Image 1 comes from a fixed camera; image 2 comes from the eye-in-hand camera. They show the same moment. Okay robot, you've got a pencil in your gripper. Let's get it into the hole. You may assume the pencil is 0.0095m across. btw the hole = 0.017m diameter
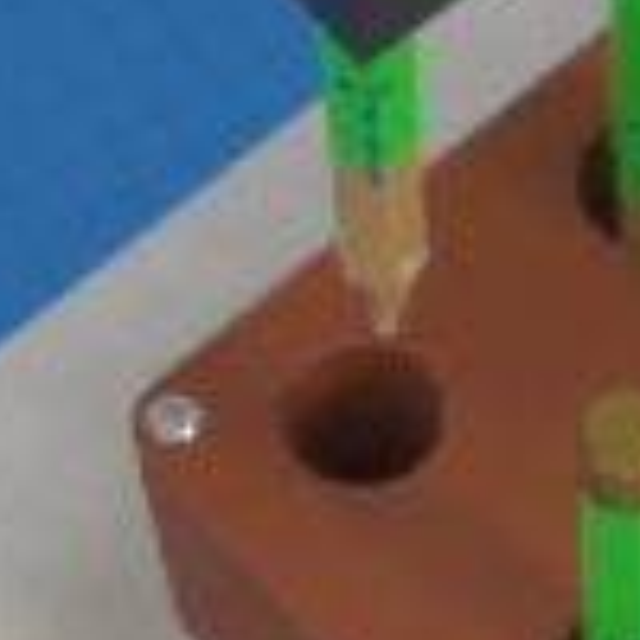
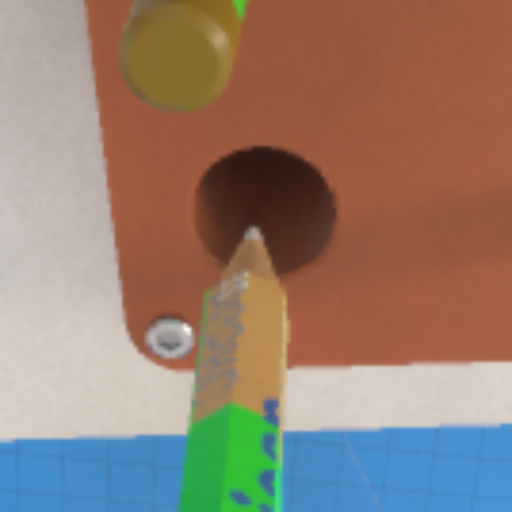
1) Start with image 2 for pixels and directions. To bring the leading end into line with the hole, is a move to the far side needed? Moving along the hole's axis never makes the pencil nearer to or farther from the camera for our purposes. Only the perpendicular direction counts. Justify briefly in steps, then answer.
Image 2: leading end at (253, 230), hole at (263, 215)
Image 1: leading end at (387, 333), hole at (363, 412)
Let g be the gap along the axis, d the offset away from image 2's camera, and s the offset to the right in image 2
s ≈ -0.8 mm
In image 2 it looks 1.9 mm out along the axis: 0.44 g + 0.9 d = 1.9
In image 1 it looks 7.8 mm out along the axis: 0.45 g - 0.32 d - 0.83 s = 7.8
Solving: g = 12.9 mm, d = -4.2 mm
Final answer: yes

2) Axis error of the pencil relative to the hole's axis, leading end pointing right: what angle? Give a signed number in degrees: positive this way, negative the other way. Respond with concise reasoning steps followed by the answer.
Leading end at (253, 230)
50 mm back along its center line: (232, 481)
If it were straight, that would be at (211, 482)
The difference has a component of 20.8 px right
At about 11.25 px/mm, that's 20.8 / 11.25 = 1.8 mm
Its rear end leans asin(1.8 / 50) = 2° that way, so its leading end points left
Final answer: -2
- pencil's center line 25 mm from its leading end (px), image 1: (379, 221)
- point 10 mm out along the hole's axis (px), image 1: (357, 369)
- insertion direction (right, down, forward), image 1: [0.01, 0.45, 0.89]
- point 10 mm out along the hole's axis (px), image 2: (257, 253)
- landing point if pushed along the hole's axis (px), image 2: (261, 181)
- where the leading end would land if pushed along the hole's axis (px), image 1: (394, 388)
